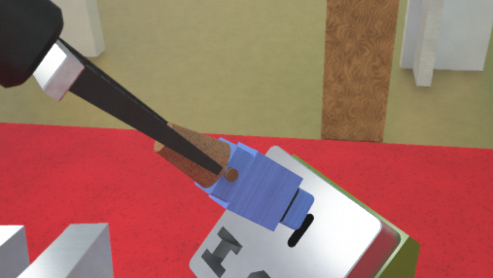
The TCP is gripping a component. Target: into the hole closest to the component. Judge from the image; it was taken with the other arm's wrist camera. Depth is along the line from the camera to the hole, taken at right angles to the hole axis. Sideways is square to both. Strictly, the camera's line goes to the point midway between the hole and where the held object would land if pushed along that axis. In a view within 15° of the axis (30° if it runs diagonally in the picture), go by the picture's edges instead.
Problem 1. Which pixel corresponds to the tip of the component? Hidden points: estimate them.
(303, 212)
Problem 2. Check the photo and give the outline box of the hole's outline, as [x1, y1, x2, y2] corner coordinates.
[287, 213, 314, 247]
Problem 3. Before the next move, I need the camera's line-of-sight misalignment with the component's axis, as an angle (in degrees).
48
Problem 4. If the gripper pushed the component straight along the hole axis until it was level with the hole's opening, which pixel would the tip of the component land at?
(308, 215)
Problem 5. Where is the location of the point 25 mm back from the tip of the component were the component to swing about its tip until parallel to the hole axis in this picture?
(276, 196)
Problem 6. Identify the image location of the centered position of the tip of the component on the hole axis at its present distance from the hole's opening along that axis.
(295, 227)
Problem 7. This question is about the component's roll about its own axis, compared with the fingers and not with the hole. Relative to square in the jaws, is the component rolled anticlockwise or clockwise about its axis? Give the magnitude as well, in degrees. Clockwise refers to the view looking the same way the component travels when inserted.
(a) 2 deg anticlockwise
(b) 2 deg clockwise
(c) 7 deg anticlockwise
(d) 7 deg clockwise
c
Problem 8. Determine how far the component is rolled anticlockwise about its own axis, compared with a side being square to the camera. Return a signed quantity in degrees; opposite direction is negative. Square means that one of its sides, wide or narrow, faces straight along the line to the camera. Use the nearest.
-1
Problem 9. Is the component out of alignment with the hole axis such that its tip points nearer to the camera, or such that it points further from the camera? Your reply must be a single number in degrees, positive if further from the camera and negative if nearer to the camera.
-9
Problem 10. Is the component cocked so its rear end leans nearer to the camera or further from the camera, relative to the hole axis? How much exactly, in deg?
9 deg further
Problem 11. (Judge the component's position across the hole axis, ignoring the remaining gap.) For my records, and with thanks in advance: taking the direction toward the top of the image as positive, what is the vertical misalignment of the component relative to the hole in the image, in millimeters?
+9.2 mm
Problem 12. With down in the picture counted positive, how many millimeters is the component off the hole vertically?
-9.2 mm
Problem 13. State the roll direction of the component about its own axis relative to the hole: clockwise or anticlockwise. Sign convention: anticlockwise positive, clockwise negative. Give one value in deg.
+7
